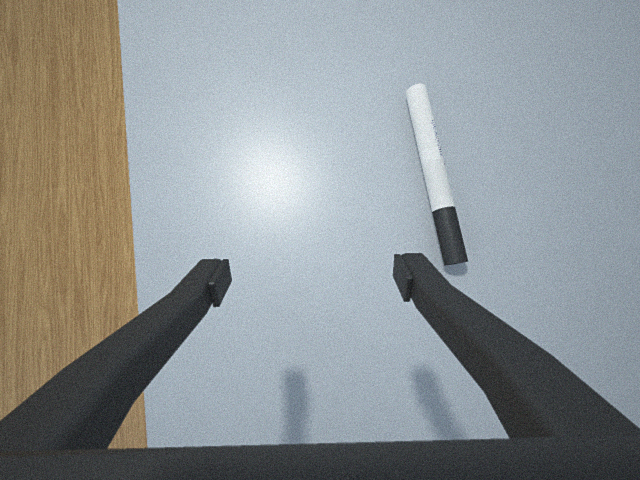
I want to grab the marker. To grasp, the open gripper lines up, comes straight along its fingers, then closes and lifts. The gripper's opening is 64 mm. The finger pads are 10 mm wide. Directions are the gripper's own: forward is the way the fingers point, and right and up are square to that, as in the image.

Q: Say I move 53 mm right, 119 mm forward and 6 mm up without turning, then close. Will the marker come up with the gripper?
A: No.

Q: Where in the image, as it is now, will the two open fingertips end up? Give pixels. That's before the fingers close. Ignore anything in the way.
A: (342, 181) and (428, 179)
